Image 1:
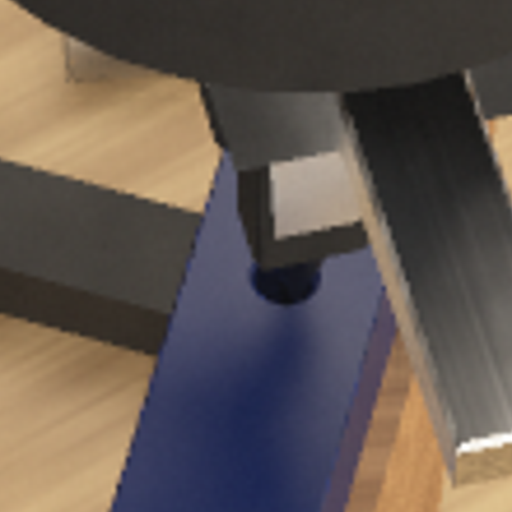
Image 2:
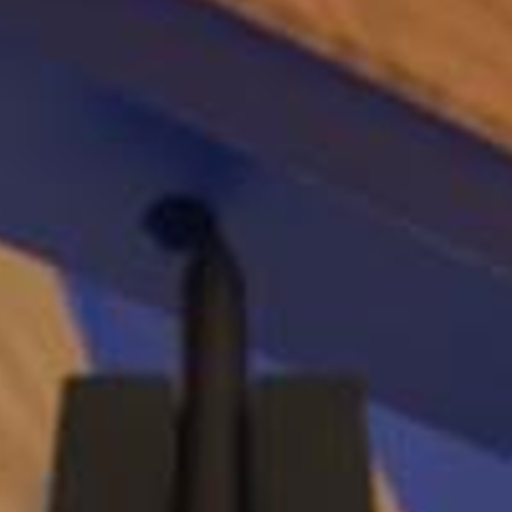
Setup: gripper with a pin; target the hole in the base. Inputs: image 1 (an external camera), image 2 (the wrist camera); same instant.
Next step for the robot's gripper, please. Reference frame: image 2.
Shift the pin 2.7 mm left. Then push it straight in.
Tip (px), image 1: (296,297)
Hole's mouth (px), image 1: (284,275)
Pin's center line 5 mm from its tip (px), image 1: (297,267)
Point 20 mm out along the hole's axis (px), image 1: (296,153)
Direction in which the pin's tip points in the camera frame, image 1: [0.00, 0.59, 0.81]
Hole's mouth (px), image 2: (179,227)
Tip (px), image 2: (212,224)
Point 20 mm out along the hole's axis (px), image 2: (176,382)
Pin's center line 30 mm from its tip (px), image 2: (212,486)
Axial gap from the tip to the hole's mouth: 0.2 mm
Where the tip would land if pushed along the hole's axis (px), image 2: (212,223)
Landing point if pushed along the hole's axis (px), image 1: (296,298)

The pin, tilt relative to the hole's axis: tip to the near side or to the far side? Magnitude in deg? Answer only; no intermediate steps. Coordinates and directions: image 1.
Far side, 0.3 degrees
